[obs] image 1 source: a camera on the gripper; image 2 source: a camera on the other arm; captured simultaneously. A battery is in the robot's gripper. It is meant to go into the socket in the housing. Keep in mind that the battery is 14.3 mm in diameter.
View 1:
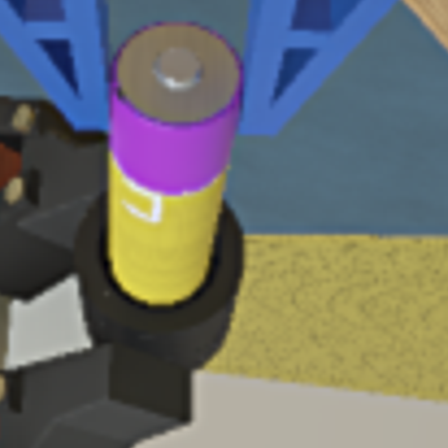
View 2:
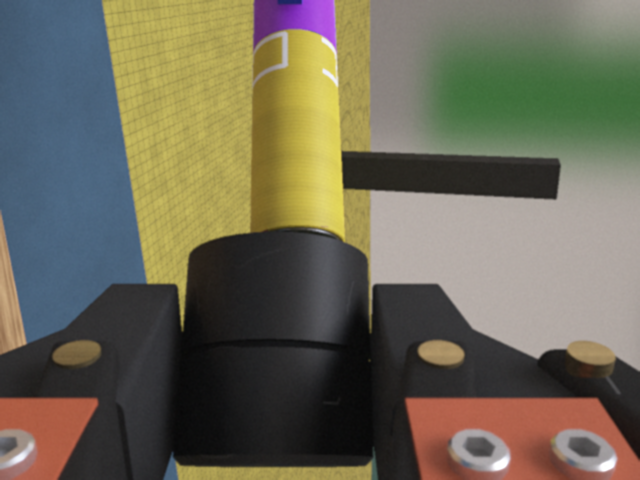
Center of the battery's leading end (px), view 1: x=159, y=259
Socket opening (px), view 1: x=160, y=250
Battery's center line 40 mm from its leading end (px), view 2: x=294, y=32

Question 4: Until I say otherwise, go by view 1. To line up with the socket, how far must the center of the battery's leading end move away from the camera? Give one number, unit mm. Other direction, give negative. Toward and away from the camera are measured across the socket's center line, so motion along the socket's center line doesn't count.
2.7

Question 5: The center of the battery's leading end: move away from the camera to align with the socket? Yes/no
Yes

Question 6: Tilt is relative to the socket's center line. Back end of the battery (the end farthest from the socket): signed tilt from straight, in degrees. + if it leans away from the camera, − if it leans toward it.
2°
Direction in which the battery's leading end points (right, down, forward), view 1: [0.01, 0.26, 0.97]
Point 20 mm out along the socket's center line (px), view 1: x=162, y=193
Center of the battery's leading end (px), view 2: x=297, y=246
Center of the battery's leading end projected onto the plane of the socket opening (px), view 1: x=159, y=266
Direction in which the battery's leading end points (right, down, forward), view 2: [0.03, 0.93, -0.37]
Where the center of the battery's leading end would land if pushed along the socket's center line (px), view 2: x=297, y=264

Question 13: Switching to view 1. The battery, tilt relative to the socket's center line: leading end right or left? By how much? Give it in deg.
Left, 1 deg
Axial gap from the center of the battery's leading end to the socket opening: 2.9 mm
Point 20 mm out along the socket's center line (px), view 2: x=281, y=145
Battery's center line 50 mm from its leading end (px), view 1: x=178, y=71
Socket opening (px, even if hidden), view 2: x=279, y=264
